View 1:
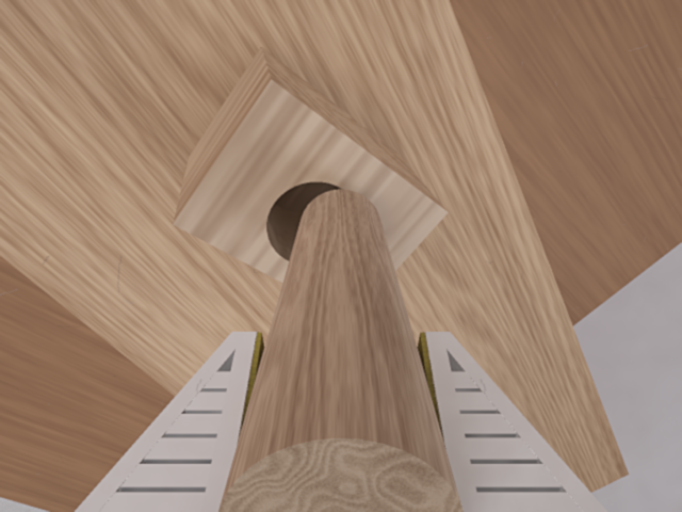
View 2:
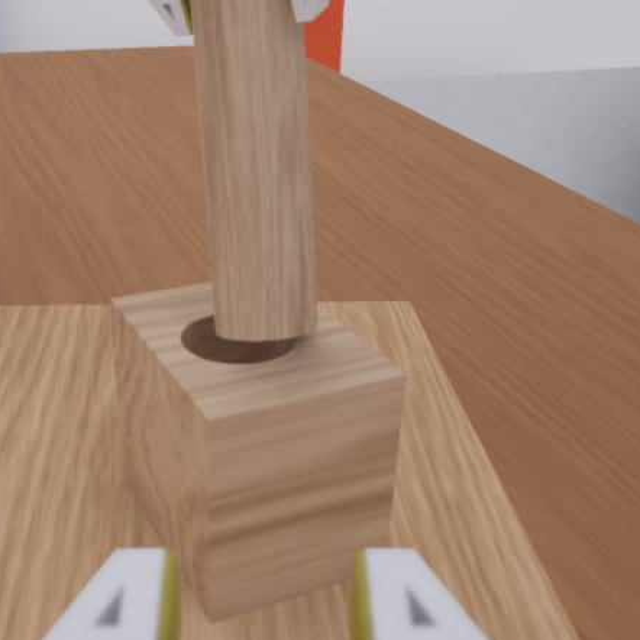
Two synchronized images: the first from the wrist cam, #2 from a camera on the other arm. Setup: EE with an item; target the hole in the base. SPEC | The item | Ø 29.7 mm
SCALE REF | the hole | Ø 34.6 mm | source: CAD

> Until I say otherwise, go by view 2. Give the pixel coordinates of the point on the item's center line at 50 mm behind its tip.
(255,151)
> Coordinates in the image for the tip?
(266,329)
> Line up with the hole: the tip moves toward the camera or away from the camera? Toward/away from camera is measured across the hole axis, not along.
Away
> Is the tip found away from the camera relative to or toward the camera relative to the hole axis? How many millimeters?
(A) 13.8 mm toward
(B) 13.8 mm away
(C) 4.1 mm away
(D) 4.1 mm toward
D
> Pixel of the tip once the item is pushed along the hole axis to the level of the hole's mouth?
(266,343)
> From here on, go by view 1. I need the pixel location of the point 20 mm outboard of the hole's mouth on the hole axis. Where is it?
(322,253)
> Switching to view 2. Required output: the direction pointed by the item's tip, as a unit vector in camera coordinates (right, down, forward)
[0.06, 0.96, 0.27]
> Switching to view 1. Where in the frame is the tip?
(341,230)
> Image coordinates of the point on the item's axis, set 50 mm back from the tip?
(341,286)
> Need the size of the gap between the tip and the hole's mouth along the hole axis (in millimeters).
4.6 mm
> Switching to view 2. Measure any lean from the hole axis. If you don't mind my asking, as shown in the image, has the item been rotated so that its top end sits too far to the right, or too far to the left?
Its top end sits 5° too far to the left.
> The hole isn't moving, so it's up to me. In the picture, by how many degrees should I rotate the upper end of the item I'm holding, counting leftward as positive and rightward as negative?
-5°
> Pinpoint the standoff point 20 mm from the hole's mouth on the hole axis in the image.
(239,274)
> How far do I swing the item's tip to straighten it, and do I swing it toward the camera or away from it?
15°, away from the camera
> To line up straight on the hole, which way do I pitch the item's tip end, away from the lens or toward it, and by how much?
Away from the lens, 15°
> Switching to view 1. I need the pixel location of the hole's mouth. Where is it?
(314,226)
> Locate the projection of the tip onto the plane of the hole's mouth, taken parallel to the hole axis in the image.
(338,224)
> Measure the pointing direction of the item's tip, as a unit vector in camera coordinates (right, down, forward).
[0.00, -0.35, 0.94]
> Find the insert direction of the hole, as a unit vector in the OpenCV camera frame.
[-0.18, -0.51, 0.84]
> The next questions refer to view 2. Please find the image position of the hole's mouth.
(239,337)
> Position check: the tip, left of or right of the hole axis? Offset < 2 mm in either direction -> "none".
Right
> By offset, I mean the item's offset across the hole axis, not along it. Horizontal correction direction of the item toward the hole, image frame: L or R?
L
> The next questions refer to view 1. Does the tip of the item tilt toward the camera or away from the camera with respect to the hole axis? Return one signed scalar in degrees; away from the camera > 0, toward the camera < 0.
14
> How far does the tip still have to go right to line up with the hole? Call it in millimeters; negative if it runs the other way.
-8.7
